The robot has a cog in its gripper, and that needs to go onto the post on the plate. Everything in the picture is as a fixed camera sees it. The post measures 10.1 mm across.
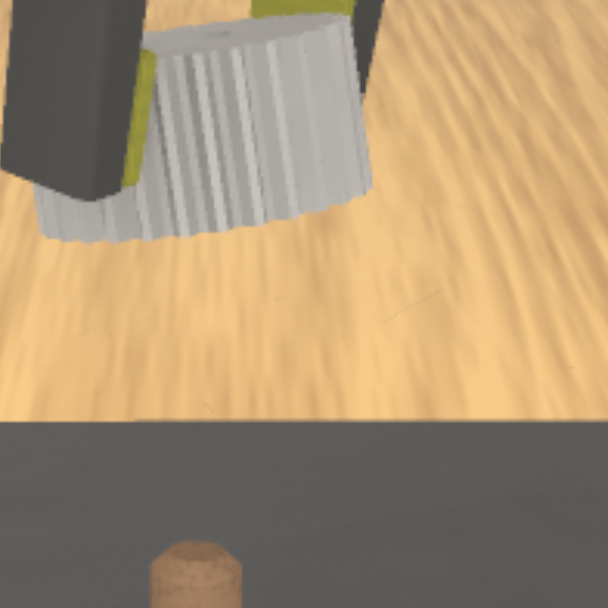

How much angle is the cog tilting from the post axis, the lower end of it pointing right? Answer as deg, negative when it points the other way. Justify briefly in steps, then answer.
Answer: Lower end at [205, 207]
10 mm back along its center line: [192, 114]
If it were straight, that would be at [205, 115]
The difference has a component of 13.4 px left
At about 9.52 px/mm, that's 13.4 / 9.52 = 1.4 mm
Its back end leans asin(1.4 / 10) = 8° that way, so its lower end points right
Final answer: 8
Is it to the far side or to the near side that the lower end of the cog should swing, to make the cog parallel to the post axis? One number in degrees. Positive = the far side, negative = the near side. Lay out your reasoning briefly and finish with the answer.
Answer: Lower end at [205, 207]
10 mm back along its center line: [192, 114]
If it were straight, that would be at [205, 115]
The difference has a component of 2.1 px to the far side
At about 2.07 px/mm, that's 2.1 / 2.07 = 1.0 mm
Its back end leans asin(1.0 / 10) = 6° that way, so its lower end points to the near side
Final answer: 6
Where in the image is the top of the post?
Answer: [196, 551]
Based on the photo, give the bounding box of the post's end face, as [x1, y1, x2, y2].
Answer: [168, 540, 224, 561]
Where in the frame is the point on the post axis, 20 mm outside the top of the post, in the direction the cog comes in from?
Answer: [195, 376]
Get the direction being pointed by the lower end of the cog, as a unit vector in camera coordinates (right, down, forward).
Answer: [0.15, 0.98, 0.11]
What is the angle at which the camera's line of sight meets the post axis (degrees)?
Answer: 68
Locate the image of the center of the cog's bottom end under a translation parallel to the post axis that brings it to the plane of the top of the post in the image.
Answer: [206, 553]
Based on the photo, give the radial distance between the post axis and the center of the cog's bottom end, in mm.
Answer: 1.4
